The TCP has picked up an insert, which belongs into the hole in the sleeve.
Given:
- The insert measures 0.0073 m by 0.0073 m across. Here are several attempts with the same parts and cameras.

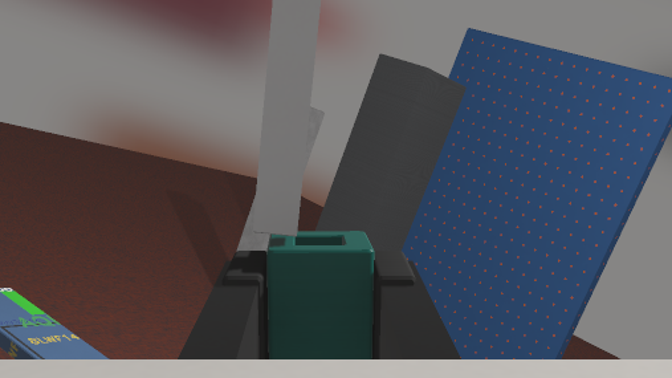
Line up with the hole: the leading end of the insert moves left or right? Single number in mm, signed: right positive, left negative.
7.4
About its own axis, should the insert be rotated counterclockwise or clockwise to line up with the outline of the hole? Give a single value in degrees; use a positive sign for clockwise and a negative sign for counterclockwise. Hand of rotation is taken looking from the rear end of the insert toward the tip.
-0.7
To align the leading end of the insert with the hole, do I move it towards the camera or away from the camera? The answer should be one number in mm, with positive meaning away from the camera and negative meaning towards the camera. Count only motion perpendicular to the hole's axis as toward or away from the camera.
0.4
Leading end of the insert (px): (275, 230)
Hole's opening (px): (319, 240)

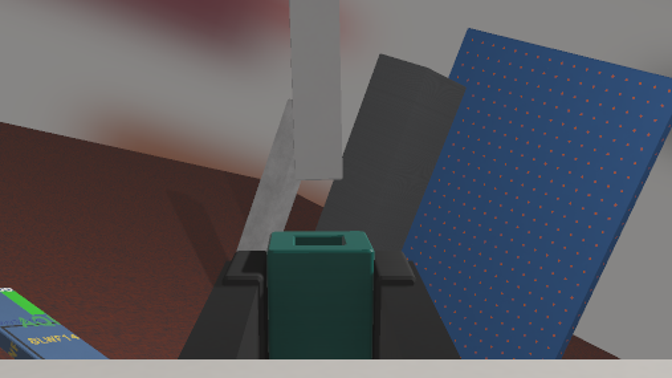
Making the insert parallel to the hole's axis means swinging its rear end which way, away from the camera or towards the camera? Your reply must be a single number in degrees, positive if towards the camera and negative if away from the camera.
3.4
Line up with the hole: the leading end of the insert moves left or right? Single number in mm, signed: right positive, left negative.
0.2
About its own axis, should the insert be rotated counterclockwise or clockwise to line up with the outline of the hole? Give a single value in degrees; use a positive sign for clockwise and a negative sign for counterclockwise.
0.7
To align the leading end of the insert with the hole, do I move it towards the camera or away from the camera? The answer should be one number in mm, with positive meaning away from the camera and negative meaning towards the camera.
6.5
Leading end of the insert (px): (318, 179)
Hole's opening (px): (319, 240)

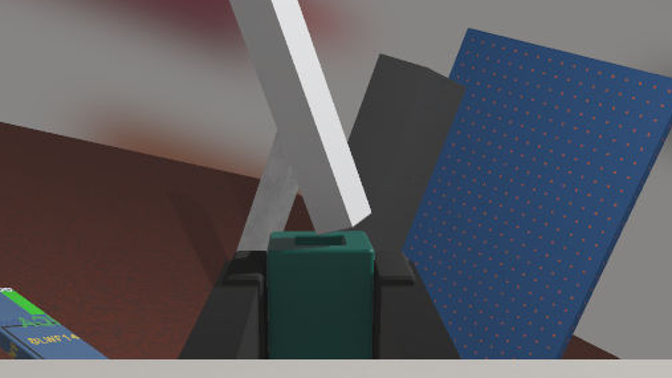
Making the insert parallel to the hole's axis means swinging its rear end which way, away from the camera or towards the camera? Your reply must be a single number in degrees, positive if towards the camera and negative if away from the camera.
-1.2
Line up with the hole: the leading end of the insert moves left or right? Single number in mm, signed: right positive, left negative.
-4.4
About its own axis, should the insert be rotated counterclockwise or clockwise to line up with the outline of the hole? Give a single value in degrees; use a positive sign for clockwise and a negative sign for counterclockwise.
-33.0
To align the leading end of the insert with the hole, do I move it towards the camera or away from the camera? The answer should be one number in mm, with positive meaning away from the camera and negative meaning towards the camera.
-0.6
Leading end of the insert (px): (344, 224)
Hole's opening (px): (319, 240)

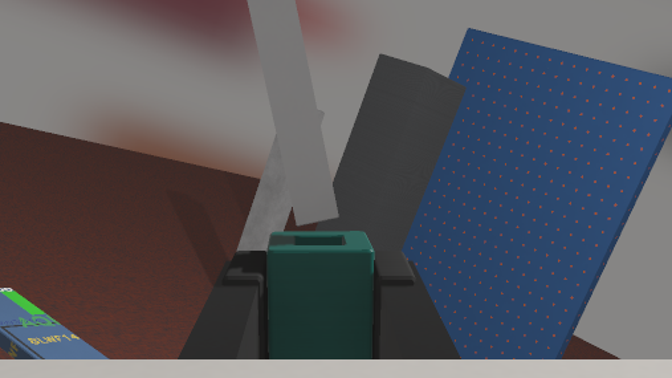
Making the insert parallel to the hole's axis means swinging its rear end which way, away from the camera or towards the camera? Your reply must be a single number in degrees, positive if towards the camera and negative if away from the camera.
-1.4
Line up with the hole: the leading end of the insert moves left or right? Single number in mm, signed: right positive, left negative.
0.4
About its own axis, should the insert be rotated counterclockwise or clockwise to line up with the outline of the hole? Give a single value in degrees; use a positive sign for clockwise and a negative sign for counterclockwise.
0.9
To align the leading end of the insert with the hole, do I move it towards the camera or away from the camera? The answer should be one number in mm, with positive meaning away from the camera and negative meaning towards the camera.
-2.8
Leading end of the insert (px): (317, 218)
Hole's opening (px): (319, 240)

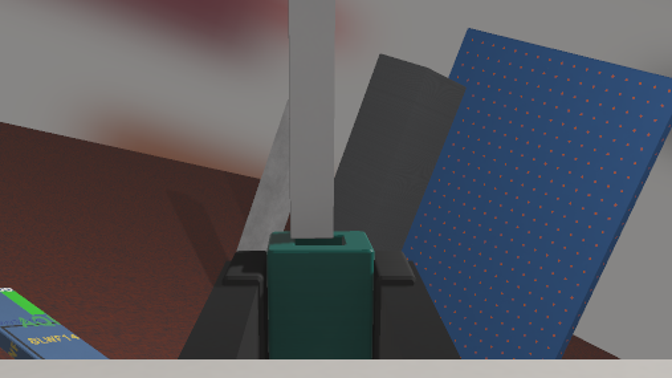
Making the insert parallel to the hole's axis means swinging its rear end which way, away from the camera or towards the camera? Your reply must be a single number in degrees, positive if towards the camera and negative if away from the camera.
0.0
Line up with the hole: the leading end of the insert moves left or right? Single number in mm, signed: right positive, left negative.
1.4
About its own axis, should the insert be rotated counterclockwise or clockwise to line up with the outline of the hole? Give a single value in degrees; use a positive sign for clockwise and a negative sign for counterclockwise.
1.5
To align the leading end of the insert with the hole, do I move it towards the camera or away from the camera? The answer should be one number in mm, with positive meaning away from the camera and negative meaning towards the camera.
-3.9
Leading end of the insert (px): (311, 234)
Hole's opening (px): (319, 240)

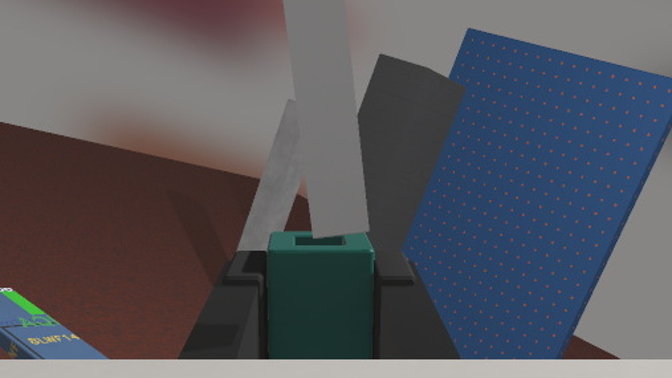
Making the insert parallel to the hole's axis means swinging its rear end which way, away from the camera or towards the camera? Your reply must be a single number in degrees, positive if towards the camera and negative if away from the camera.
0.5
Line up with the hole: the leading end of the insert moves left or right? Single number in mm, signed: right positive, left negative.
-3.1
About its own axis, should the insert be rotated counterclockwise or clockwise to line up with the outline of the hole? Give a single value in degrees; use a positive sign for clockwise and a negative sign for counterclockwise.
-0.4
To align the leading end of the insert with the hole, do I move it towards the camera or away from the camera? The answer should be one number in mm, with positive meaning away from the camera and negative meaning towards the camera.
26.9
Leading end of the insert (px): (340, 231)
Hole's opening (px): (319, 240)

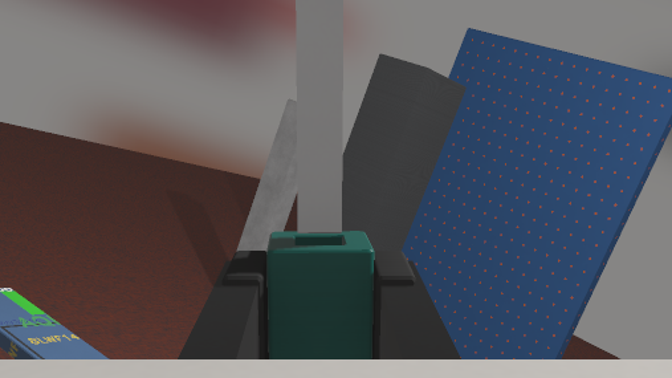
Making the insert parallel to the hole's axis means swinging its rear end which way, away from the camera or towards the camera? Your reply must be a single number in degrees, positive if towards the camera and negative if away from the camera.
0.0
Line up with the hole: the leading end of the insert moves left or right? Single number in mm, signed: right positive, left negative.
0.0
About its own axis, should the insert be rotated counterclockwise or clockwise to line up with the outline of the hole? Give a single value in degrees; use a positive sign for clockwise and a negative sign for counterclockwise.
0.0
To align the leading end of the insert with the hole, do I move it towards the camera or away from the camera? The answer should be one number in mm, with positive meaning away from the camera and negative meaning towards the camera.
0.0
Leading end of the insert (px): (319, 229)
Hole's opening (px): (319, 240)

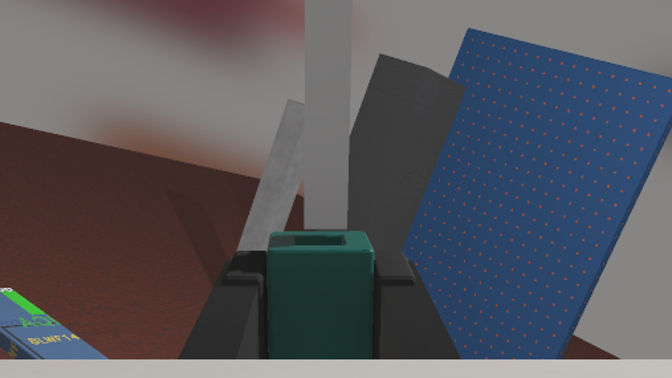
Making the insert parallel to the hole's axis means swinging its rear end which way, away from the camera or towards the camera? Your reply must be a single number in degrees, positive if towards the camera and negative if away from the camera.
-2.7
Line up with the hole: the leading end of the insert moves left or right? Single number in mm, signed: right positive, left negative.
-1.0
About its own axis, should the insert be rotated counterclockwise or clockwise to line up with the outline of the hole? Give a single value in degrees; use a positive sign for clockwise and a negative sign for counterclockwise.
-0.6
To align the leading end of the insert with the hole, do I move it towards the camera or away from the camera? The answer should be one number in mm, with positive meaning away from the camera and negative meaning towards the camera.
-2.6
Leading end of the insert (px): (325, 224)
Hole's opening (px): (319, 240)
